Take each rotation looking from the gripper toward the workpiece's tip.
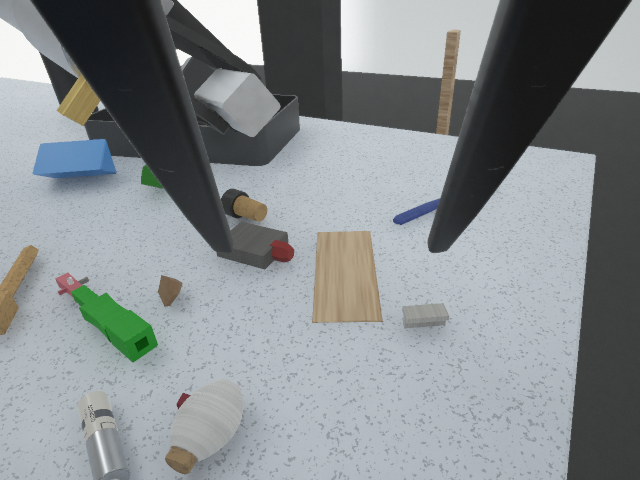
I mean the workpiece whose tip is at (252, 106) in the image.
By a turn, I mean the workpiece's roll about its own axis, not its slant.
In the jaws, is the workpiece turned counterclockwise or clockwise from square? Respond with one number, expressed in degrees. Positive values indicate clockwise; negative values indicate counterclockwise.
-8

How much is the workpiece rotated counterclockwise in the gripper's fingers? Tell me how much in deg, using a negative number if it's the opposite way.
8
